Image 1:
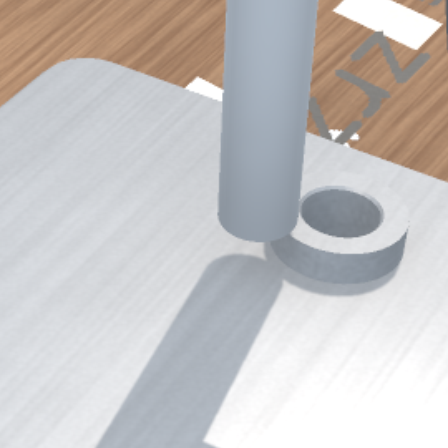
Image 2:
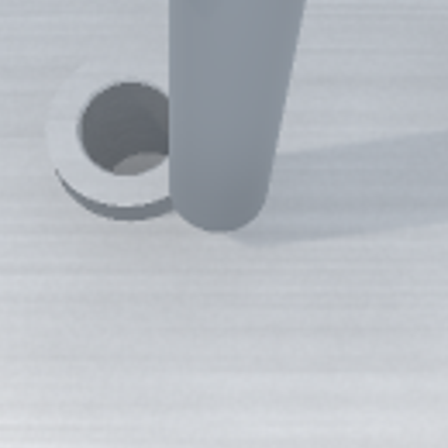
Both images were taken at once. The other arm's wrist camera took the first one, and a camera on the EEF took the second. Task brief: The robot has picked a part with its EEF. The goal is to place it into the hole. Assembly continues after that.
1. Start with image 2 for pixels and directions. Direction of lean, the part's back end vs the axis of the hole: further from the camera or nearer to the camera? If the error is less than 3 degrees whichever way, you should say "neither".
neither
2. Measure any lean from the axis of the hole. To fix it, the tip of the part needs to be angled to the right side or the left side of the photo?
It needs to be angled to the right side.
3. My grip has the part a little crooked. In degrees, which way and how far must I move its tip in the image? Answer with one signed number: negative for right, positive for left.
-4°
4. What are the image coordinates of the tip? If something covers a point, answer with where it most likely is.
[218, 185]
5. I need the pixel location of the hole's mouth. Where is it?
[128, 126]
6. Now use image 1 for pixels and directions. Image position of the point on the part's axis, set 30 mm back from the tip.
[270, 25]
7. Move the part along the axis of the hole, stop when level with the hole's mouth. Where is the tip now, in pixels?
[256, 230]
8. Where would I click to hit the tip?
[257, 215]
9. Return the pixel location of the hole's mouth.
[341, 211]
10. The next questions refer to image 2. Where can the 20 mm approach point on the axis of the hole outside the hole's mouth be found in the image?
[108, 52]
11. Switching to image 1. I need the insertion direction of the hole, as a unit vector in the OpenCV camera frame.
[-0.07, 0.72, 0.69]
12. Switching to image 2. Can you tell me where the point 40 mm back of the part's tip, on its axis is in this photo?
[234, 25]
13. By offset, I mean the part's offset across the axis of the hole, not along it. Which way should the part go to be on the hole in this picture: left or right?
left
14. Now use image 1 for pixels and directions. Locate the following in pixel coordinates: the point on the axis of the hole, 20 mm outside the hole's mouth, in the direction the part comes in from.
[360, 87]
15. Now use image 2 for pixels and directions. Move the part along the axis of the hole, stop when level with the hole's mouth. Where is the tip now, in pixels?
[219, 192]
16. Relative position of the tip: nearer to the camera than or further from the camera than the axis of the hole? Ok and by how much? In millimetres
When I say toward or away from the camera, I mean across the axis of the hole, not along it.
nearer, 10.0 mm
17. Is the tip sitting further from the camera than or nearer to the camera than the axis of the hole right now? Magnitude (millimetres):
nearer, 10.0 mm
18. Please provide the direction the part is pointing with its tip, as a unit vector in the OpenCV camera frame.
[-0.10, 0.27, 0.96]
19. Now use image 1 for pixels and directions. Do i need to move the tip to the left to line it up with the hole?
no
